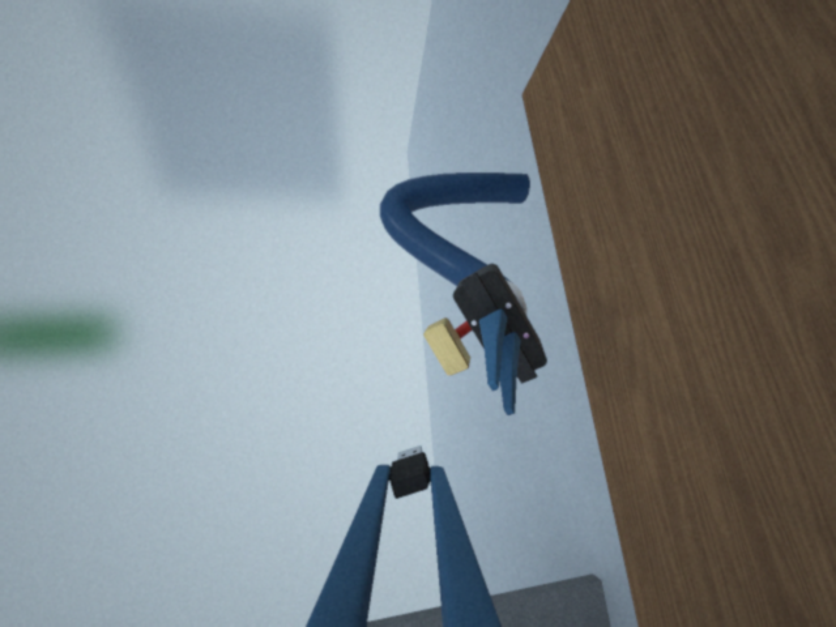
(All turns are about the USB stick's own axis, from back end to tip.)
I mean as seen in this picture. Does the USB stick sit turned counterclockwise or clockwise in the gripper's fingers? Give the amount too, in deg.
counterclockwise, 19°
